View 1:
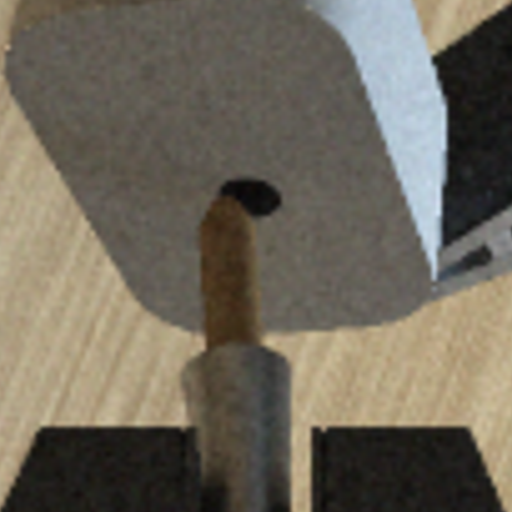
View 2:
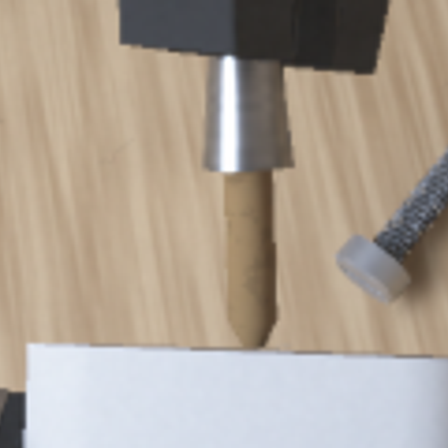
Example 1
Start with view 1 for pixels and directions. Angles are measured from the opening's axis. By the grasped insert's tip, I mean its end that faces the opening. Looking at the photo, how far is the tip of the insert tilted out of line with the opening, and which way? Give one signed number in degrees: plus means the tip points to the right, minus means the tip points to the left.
-10°
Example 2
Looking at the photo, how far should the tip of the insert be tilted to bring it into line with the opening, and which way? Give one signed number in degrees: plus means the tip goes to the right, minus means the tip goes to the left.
10°
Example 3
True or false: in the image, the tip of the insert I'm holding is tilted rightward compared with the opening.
False
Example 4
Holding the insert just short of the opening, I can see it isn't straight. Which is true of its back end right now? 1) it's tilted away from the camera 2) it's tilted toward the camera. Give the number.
2
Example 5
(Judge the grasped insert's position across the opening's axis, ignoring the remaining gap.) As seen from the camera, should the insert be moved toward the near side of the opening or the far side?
near
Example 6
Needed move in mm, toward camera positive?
1 mm
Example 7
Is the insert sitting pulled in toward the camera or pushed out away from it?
Pushed out away from the camera, 1 mm.
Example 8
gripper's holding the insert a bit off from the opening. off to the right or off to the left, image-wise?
to the left
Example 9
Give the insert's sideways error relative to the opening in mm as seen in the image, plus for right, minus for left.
-2 mm
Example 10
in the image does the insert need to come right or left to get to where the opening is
right
